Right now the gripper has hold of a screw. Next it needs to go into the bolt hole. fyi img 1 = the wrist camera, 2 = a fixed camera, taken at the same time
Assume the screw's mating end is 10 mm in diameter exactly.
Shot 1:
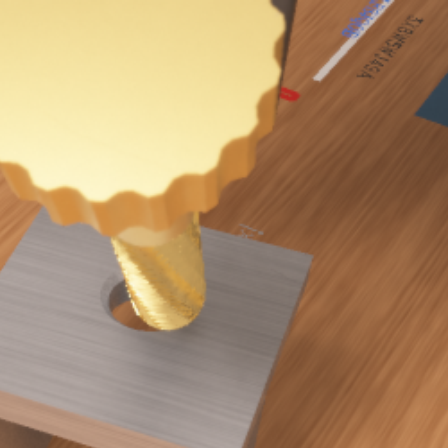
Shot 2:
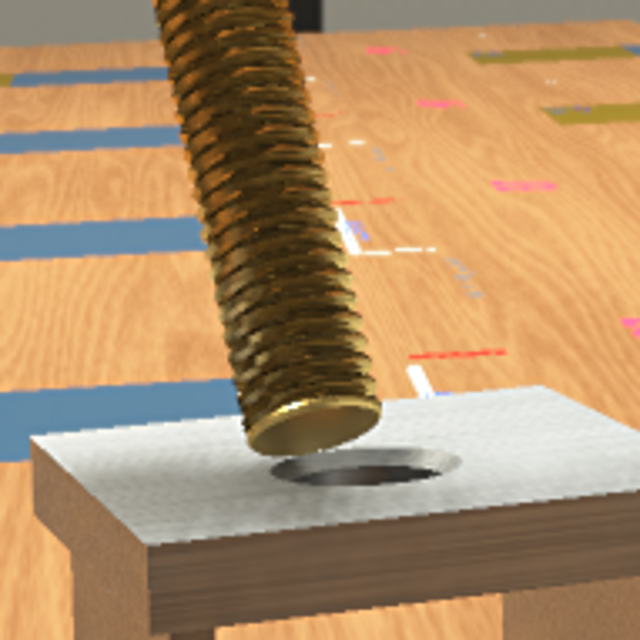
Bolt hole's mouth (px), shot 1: (148, 296)
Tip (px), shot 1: (168, 295)
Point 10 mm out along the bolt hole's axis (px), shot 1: (153, 240)
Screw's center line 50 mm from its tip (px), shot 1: (135, 136)
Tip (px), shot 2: (315, 431)
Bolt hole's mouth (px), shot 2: (366, 466)
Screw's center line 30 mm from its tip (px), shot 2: (229, 46)
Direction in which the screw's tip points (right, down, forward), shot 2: [0.25, 0.86, -0.45]
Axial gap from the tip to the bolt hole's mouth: 2 mm
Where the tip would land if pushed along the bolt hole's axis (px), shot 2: (317, 467)
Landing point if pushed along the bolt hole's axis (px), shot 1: (167, 308)

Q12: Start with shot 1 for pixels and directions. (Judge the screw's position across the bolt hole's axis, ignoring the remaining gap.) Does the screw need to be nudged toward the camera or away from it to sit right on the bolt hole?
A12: Away from it

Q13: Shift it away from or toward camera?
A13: Away

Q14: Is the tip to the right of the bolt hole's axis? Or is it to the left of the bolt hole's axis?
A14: Right

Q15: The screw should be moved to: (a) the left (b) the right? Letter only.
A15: a

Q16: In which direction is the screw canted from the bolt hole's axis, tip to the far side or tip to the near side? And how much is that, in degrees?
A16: Far side, 30.5 degrees

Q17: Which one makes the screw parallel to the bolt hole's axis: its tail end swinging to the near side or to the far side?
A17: Far side

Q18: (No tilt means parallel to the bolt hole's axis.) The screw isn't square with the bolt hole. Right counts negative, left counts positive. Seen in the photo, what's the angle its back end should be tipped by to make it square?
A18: -5.2°

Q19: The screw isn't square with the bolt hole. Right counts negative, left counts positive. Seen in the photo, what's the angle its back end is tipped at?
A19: 5.2°

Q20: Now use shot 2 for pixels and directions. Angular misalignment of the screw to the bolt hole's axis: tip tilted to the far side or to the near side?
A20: Near side
